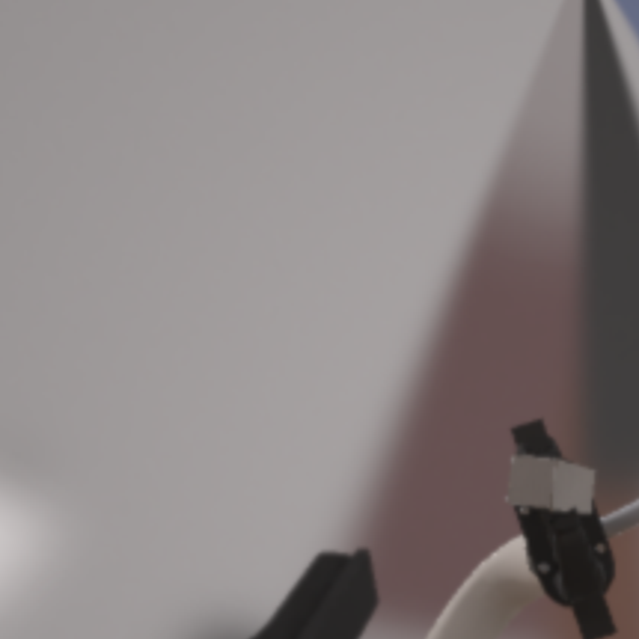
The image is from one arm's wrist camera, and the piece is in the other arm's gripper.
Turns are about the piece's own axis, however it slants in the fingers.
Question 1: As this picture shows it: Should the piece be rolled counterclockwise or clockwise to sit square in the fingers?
Counterclockwise
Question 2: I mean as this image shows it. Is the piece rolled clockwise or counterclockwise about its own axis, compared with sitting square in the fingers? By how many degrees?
Clockwise, 28°
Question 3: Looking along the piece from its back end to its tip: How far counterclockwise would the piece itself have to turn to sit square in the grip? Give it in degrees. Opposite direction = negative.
-28
